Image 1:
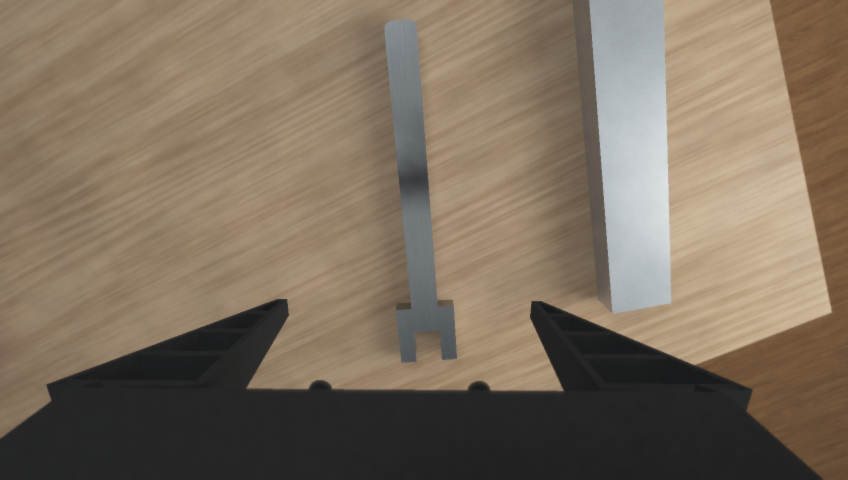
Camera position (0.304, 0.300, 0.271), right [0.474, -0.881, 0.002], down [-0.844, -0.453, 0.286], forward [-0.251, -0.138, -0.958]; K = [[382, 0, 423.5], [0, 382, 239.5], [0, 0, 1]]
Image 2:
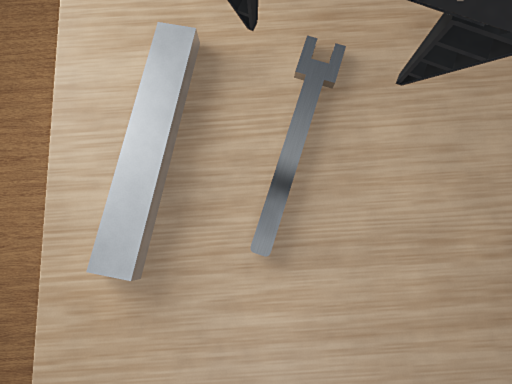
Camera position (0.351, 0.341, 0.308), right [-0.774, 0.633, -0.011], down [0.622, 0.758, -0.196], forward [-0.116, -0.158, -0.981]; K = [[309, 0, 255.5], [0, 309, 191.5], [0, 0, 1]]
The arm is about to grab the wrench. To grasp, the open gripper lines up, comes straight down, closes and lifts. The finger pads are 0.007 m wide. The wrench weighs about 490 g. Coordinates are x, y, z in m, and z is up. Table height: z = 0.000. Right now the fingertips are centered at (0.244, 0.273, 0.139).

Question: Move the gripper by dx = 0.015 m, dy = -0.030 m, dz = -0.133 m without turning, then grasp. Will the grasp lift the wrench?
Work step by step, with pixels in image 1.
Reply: Open fingertips: (398, 223) and (527, 225)
Their height above the table: 0.006 m
Way in: clear.
The fingers overlap it by 0.005 m from their tips.
Width at the pads: 0.019 m
Once gripped, the pads press on it head-on.
Weight: about 490 g
Center of mass: (417, 225), 0.002 m horizontally from the middle of where it's gripped
The pads can hold that.
Answer: Yes

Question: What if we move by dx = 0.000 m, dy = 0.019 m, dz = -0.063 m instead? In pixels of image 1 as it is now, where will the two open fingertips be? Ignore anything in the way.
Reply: (295, 238) and (469, 239)

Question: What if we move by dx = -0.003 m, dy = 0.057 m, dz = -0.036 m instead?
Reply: (195, 221) and (399, 223)
